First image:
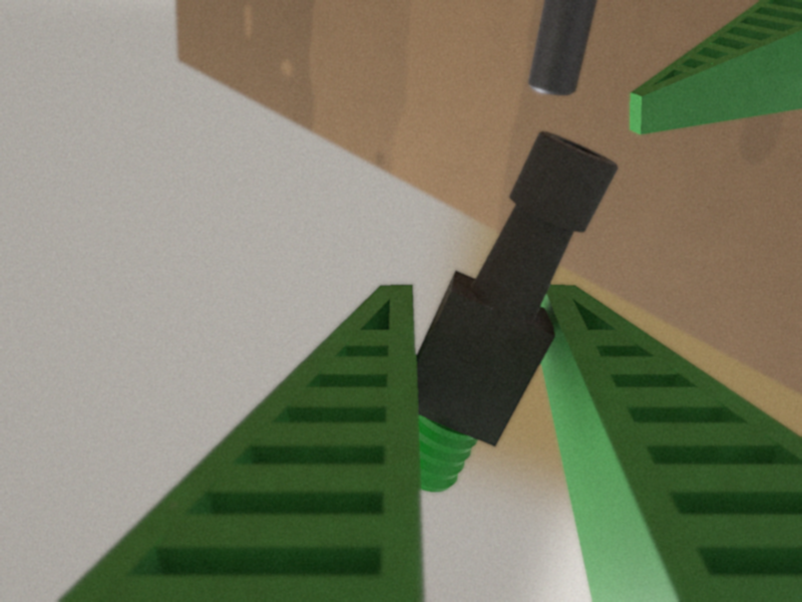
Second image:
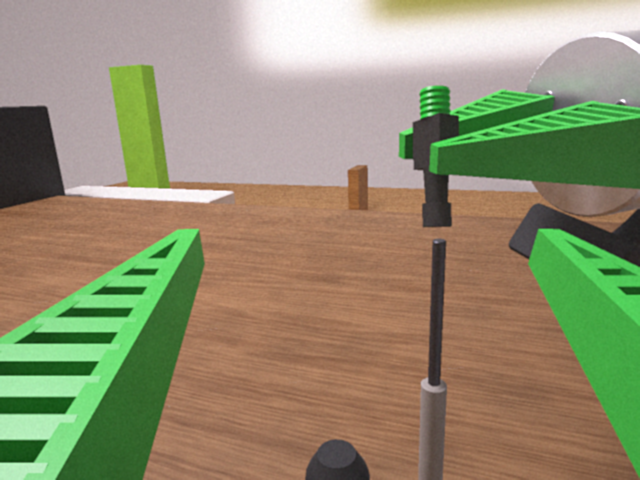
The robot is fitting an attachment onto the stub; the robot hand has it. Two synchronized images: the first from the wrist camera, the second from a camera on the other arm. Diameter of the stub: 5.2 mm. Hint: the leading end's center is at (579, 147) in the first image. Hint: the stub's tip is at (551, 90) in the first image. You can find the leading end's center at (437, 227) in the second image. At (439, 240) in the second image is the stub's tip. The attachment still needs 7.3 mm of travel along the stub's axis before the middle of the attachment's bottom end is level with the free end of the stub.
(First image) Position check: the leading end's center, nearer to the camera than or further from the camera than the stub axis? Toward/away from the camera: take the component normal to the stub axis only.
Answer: Further
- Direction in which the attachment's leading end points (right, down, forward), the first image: [0.37, -0.85, -0.36]
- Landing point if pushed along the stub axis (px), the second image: (436, 246)
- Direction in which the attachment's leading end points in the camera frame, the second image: [0.02, 1.00, 0.01]
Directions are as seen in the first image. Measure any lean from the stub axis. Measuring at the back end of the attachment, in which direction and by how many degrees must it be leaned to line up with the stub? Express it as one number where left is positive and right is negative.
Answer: -13°
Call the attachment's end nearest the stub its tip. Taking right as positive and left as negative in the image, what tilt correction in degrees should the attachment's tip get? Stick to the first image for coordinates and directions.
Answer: -13°
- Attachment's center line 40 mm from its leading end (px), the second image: (435, 115)
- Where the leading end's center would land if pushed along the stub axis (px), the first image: (594, 85)
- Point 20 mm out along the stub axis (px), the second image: (441, 188)
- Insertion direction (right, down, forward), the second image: [0.04, 0.96, 0.29]
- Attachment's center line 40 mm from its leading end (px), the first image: (445, 416)
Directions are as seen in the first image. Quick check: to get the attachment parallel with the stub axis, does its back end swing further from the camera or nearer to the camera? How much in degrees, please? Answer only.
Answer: Further, 10°
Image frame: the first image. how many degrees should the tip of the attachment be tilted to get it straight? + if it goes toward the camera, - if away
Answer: +10°
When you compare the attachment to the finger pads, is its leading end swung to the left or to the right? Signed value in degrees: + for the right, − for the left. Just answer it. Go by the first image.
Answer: 22
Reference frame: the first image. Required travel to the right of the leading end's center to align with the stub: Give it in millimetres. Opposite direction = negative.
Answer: -4.5
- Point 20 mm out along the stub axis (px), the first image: (514, 257)
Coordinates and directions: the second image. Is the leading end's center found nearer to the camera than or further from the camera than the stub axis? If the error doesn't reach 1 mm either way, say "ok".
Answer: Nearer
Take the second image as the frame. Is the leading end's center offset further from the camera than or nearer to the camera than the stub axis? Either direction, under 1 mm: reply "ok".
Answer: Nearer
